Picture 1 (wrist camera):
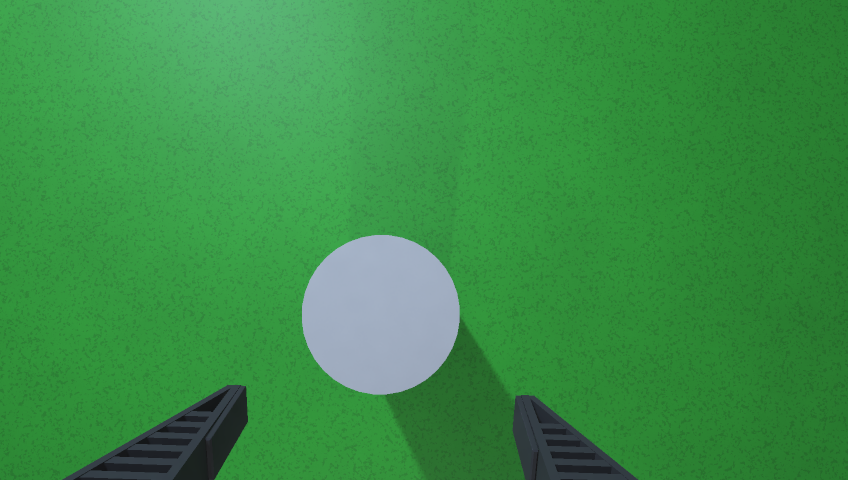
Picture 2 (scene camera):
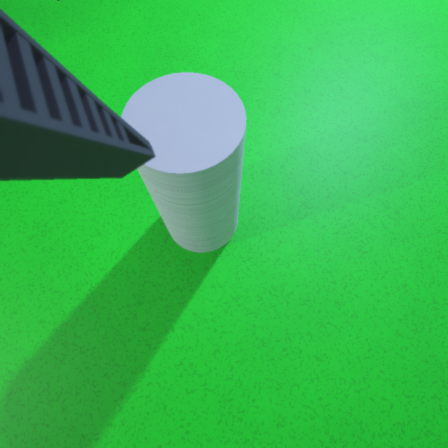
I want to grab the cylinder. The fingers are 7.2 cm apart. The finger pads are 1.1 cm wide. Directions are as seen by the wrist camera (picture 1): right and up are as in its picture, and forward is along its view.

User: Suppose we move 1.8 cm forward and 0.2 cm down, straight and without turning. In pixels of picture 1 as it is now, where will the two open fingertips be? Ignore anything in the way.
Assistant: (267, 391) and (503, 399)

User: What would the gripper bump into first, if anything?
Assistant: Nothing
